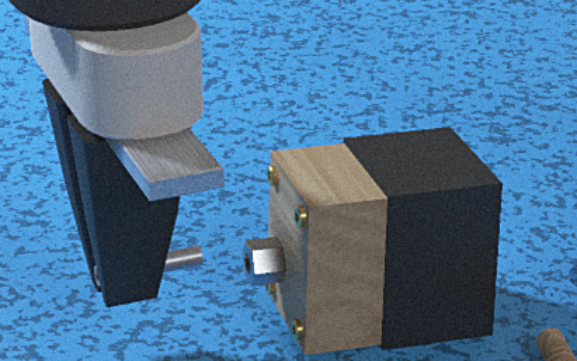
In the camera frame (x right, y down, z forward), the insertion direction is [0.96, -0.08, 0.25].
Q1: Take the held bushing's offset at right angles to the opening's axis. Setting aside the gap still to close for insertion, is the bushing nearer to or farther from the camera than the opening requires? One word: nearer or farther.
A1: nearer
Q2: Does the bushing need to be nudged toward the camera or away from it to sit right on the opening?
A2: Away from it
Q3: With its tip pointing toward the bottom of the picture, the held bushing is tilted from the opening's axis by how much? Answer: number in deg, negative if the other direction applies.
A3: -4.1
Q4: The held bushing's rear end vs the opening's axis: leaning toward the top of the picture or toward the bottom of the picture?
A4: Down
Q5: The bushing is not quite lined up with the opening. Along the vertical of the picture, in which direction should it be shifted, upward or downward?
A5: Downward
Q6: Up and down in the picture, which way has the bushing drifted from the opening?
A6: Up
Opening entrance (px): (247, 263)
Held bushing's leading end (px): (199, 255)
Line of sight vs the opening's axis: 75.4 deg
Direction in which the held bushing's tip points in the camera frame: [0.94, -0.14, 0.31]
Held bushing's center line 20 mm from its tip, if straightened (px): (134, 263)
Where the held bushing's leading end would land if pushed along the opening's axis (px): (251, 249)
